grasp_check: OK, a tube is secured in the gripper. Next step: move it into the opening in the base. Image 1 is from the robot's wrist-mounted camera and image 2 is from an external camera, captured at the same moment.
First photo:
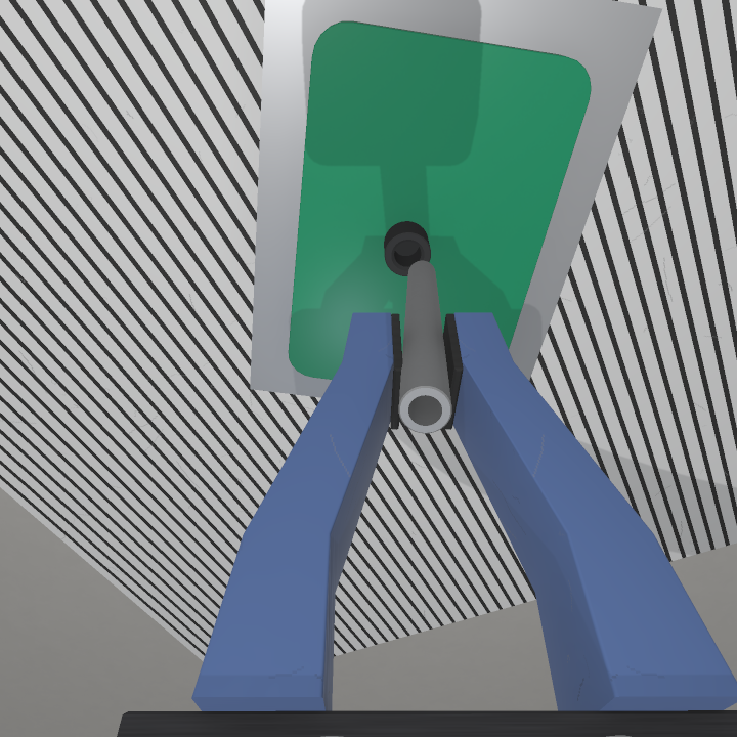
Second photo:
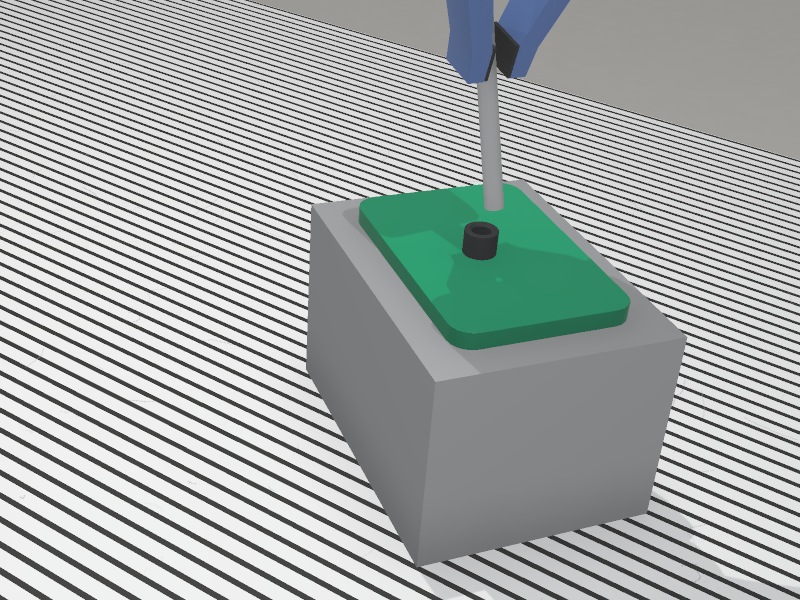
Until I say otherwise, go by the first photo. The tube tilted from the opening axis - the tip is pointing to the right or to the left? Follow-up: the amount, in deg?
Right, 2°
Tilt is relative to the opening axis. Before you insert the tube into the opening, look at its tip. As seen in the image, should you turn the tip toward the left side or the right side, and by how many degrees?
The left side, 2 degrees
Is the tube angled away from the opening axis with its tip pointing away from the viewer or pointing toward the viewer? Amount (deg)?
Away, 11°
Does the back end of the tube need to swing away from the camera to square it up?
Yes
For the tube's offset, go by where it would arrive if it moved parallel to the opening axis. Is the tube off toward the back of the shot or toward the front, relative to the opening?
Toward the back
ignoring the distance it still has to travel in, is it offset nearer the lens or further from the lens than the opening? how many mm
further from the lens, 2.8 mm
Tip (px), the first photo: [421, 274]
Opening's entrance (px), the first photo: [407, 255]
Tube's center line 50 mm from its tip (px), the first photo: [422, 317]
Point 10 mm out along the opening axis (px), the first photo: [409, 266]
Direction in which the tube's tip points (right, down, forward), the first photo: [0.09, -0.38, 0.92]
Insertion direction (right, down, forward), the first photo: [0.02, -0.54, 0.84]
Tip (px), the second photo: [494, 207]
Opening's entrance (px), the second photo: [481, 229]
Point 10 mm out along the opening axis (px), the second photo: [483, 210]
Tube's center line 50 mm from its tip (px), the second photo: [488, 104]
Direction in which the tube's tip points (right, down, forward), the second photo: [0.08, 0.90, 0.42]
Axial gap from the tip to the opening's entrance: 11.8 mm
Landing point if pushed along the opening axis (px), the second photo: [491, 229]
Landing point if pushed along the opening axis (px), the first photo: [419, 260]
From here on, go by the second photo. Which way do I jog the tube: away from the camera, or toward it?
toward
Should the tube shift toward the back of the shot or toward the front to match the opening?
Toward the front
